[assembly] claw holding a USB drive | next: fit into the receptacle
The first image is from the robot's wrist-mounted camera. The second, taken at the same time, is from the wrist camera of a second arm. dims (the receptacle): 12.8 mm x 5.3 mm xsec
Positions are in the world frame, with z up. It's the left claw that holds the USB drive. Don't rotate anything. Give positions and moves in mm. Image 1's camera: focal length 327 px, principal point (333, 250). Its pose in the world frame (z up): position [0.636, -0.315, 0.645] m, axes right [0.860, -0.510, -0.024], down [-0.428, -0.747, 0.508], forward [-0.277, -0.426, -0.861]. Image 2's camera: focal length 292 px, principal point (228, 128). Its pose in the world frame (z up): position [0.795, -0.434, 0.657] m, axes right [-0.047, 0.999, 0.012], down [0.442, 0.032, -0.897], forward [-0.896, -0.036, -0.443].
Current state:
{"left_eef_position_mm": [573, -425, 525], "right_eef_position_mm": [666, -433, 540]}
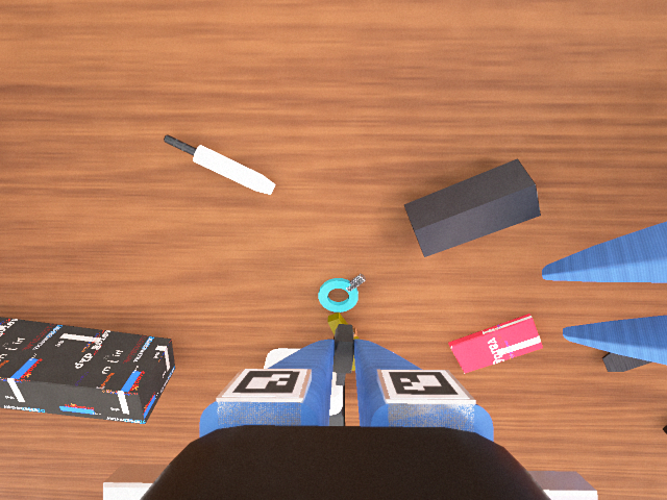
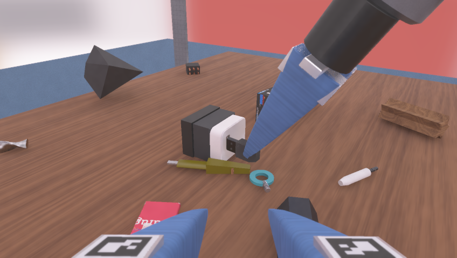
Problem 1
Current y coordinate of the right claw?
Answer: -433
